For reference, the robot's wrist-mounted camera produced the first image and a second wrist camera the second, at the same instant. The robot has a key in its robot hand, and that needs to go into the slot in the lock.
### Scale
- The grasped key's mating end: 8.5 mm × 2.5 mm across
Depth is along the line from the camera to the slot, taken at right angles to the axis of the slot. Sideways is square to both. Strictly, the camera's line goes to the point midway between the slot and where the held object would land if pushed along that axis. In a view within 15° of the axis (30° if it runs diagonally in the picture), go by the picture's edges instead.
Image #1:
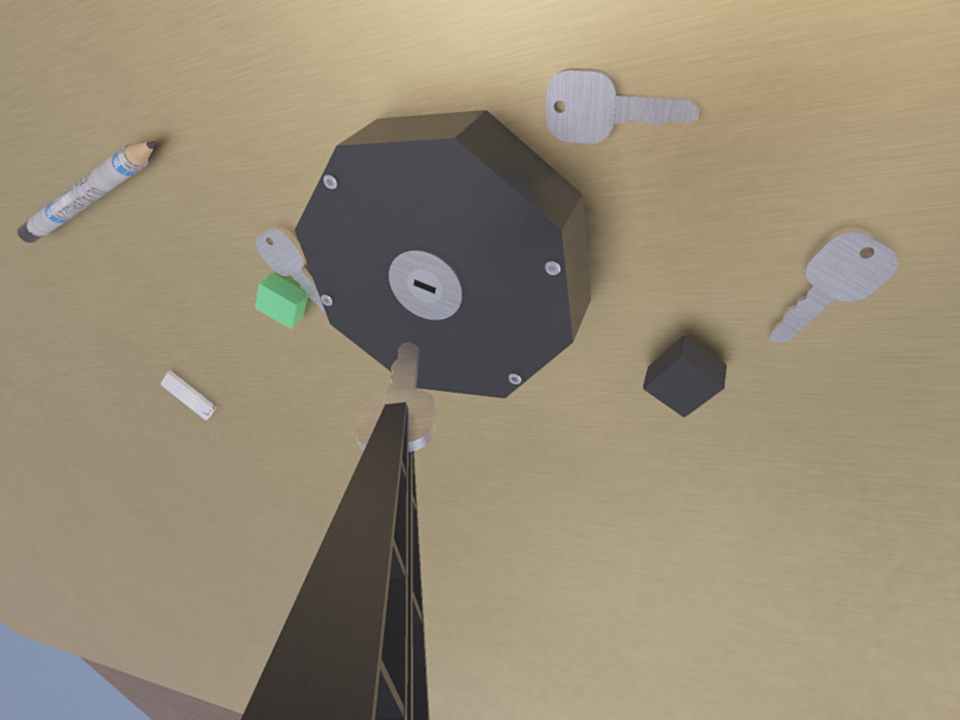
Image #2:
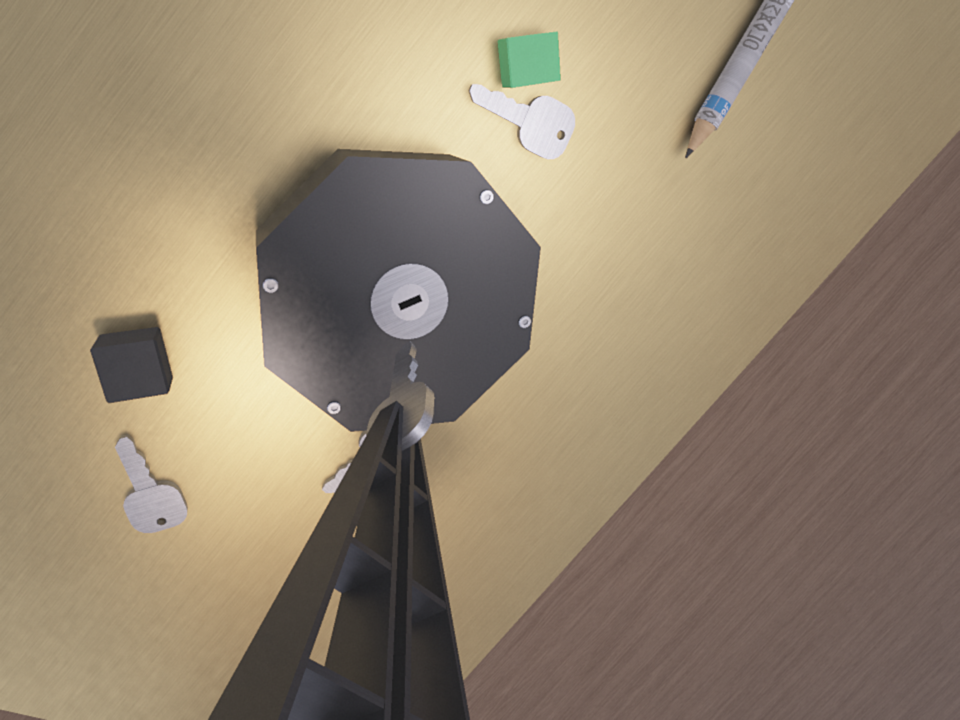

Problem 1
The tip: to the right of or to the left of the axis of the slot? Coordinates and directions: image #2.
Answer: Left
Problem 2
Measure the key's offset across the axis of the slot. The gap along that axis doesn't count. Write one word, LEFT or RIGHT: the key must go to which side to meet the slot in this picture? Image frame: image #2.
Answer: RIGHT
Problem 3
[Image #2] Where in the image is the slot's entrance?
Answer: [410, 302]
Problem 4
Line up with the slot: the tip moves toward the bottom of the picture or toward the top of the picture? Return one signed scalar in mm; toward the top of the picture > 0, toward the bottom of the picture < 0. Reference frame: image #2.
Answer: 3.3
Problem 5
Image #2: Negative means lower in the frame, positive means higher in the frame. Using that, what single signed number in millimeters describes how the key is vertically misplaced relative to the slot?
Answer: -3.3 mm
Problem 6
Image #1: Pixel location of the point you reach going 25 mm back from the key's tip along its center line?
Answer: [400, 395]
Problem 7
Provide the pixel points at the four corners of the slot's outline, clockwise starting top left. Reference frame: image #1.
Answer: [414, 278], [436, 287], [435, 294], [413, 285]
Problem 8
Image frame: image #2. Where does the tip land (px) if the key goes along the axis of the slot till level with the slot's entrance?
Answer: [389, 312]
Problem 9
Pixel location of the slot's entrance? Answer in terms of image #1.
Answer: [424, 286]
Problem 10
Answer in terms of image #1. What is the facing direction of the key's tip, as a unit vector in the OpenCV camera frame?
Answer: [-0.02, -0.60, 0.80]
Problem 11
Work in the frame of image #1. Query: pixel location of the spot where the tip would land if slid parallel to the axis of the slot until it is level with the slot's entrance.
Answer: [446, 293]
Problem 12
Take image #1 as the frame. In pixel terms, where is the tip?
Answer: [406, 345]
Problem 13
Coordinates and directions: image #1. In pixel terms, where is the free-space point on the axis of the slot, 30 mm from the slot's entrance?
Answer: [387, 332]
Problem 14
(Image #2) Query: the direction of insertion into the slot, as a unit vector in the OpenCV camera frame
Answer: [-0.32, -0.38, 0.87]
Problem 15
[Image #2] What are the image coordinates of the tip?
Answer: [409, 345]
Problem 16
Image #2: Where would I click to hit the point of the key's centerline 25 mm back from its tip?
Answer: [402, 394]
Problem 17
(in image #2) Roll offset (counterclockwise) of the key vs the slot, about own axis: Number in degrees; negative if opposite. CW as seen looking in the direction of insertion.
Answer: 20
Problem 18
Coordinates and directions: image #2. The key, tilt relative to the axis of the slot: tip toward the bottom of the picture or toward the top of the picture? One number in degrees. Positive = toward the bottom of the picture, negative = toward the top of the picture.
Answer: -13
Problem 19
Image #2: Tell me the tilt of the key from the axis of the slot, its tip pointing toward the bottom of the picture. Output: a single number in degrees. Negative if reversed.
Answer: -13
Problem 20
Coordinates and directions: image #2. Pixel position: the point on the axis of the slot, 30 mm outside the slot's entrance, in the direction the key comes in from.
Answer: [430, 330]
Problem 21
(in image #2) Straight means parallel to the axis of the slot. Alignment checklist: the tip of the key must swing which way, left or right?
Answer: left
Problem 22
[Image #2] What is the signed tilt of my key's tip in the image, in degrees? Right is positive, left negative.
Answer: 17°
